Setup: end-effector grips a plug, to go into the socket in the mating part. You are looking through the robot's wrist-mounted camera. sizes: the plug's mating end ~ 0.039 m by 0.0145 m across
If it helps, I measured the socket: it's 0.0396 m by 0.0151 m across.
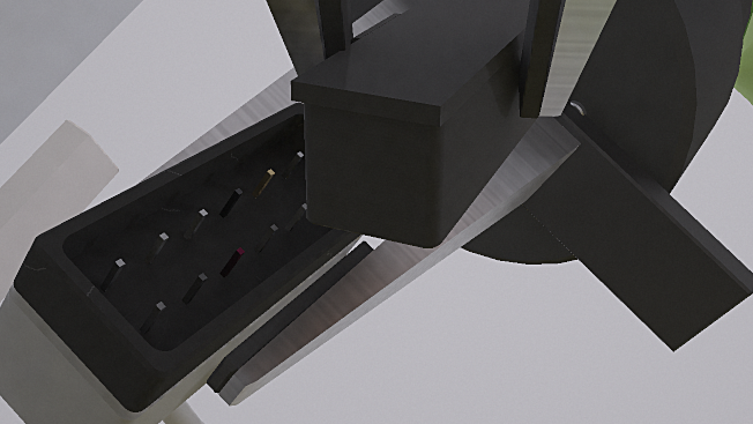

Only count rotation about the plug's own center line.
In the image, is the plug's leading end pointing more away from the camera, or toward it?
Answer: Away
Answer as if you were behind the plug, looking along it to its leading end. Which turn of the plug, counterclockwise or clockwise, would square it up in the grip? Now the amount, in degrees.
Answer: 21° counterclockwise
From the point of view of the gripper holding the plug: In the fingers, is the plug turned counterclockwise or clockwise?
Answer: Clockwise
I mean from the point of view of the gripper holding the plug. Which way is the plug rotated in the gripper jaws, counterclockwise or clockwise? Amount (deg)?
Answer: 21° clockwise
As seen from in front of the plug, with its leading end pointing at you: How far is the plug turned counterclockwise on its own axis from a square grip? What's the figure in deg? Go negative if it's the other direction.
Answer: 21
